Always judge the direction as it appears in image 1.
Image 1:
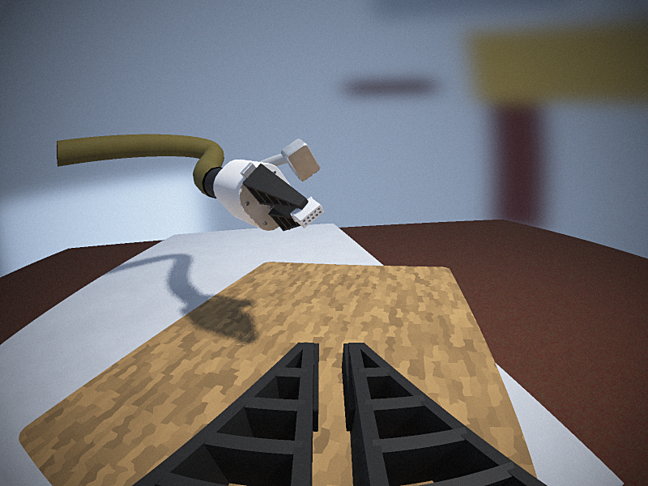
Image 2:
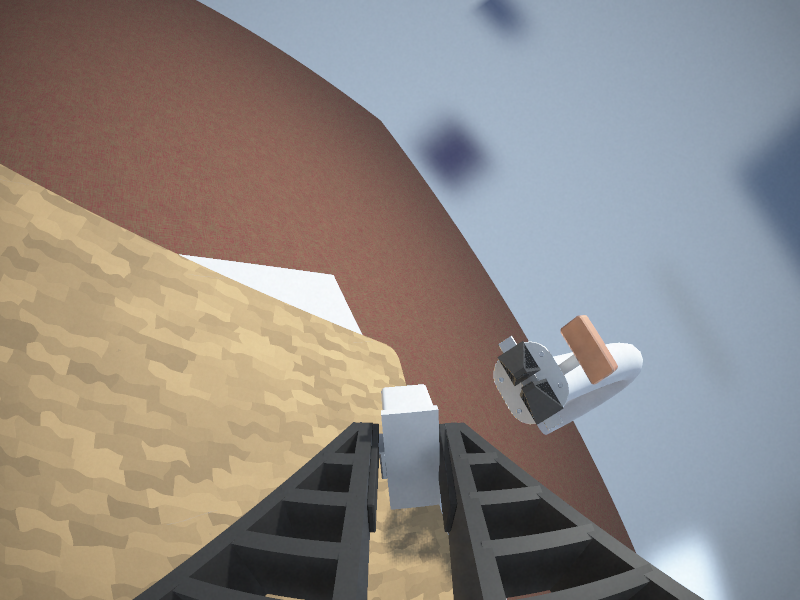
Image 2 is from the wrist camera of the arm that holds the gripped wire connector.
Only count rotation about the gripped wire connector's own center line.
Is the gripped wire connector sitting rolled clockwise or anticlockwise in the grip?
Clockwise
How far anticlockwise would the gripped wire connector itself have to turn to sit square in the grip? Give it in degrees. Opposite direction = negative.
4.6
